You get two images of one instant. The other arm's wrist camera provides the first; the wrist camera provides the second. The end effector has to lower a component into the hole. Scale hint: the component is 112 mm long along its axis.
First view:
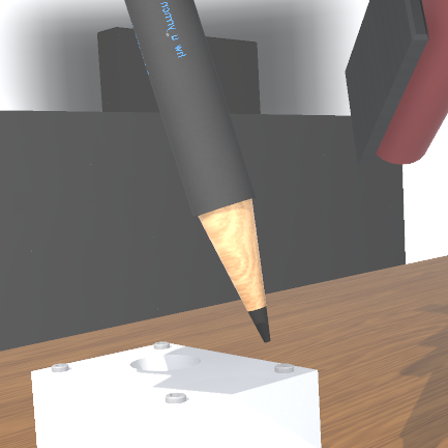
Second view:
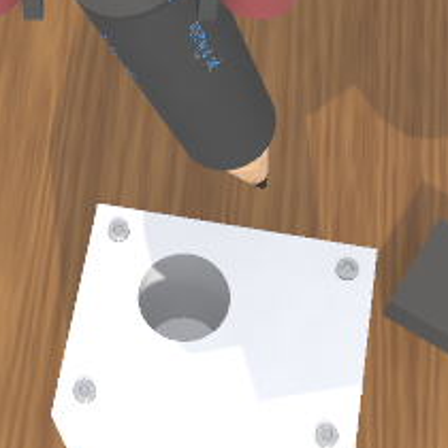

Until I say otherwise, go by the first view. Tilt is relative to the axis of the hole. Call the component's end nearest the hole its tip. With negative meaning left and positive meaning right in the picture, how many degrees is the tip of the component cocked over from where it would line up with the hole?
14°
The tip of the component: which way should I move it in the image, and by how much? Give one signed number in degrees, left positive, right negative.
14°
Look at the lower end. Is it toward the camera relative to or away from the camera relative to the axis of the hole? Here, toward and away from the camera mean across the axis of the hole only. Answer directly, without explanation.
away
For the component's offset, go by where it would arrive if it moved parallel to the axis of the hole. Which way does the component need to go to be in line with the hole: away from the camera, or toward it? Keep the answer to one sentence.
It needs to go toward the camera.
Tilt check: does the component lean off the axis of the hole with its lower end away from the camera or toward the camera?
toward
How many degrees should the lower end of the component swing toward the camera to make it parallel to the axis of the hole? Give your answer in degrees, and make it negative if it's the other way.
-3
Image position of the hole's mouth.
[165, 362]
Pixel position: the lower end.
[267, 341]
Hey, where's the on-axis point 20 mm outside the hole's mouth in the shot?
[160, 286]
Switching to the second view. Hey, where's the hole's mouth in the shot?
[183, 296]
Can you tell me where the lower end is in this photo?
[262, 184]
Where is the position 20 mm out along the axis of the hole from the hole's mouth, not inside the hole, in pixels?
[184, 263]
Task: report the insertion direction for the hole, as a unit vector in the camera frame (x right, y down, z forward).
[0.05, 0.42, 0.91]
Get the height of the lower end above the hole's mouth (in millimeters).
2.4 mm
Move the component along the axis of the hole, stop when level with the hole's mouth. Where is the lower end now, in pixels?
[261, 189]
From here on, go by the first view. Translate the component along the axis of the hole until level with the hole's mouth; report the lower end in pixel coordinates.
[267, 350]
